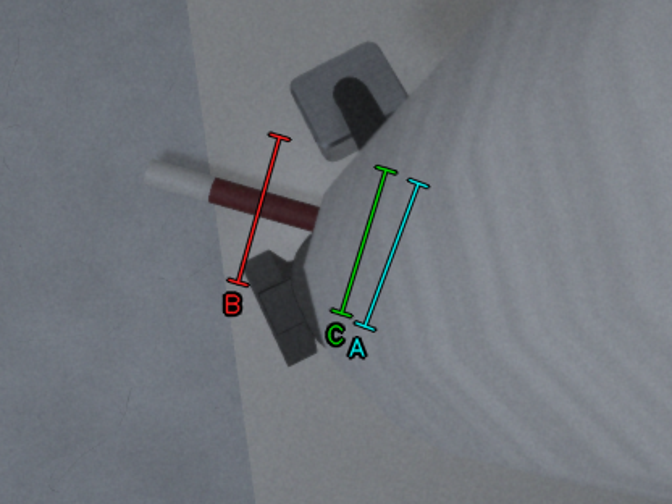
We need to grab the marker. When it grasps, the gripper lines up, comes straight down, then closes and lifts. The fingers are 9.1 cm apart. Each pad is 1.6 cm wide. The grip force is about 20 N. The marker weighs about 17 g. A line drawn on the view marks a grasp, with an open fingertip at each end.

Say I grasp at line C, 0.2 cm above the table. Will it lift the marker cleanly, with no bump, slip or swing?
Yes
